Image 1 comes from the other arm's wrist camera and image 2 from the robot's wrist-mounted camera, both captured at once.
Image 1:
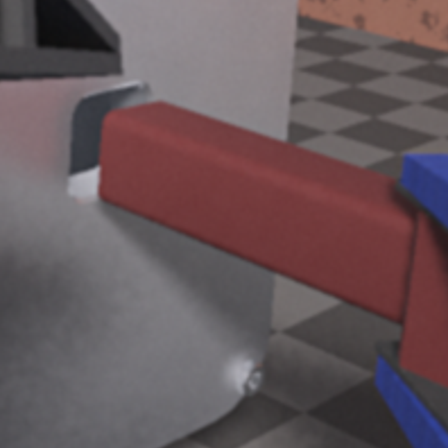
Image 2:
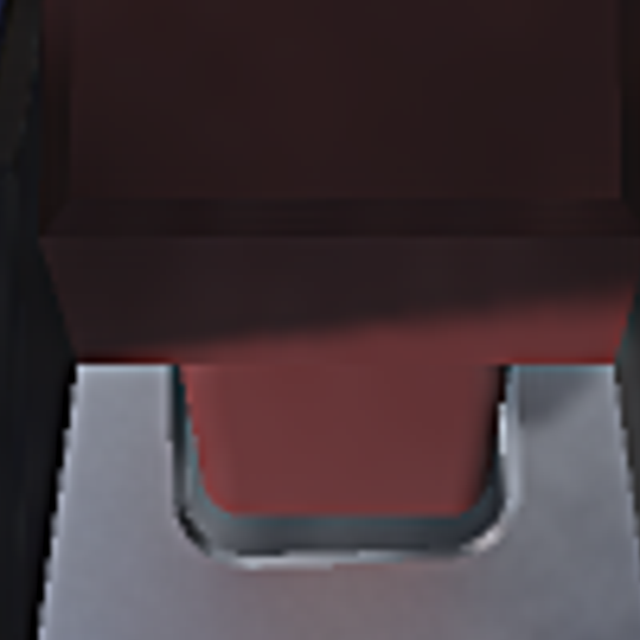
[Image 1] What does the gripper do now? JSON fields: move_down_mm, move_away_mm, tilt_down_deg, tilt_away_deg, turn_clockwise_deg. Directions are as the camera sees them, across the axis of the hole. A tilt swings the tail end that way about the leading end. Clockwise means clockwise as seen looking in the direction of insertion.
{"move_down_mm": -0.1, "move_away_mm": 0.0, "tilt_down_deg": 0, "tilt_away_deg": 0, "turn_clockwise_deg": -3}
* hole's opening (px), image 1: [111, 141]
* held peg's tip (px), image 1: [133, 150]
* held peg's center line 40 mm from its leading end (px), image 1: [371, 239]
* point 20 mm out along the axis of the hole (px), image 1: [218, 181]
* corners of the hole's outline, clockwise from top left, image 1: [75, 100], [151, 81], [145, 180], [71, 203]
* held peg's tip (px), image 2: [345, 373]
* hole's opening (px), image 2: [343, 390]
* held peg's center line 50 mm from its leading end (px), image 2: [345, 116]
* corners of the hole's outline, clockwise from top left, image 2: [177, 240], [495, 226], [512, 543], [189, 557]
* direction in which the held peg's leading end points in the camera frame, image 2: [0.00, 0.25, 0.97]
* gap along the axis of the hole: 4.3 mm
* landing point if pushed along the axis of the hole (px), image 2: [345, 390]
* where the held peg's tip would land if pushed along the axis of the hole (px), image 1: [111, 142]
